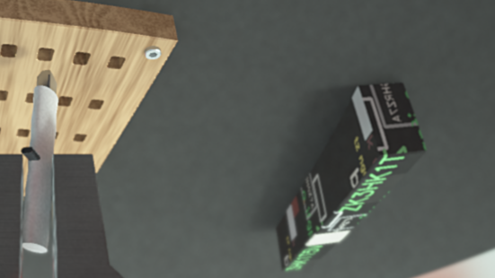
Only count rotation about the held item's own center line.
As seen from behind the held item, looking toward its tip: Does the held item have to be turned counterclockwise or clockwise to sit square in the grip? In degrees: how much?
Clockwise, 21 degrees
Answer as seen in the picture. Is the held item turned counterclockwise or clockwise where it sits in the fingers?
Counterclockwise
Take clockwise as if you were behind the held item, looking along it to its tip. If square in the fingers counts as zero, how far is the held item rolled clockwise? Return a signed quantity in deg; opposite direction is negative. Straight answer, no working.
-21
